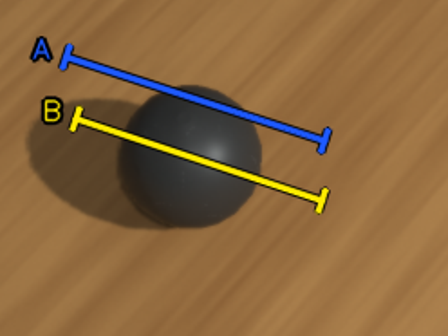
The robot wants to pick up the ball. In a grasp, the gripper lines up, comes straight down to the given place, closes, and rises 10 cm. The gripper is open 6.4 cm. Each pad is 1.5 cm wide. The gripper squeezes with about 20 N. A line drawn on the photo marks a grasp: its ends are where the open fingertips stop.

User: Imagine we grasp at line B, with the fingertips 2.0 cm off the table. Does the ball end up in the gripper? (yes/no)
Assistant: yes
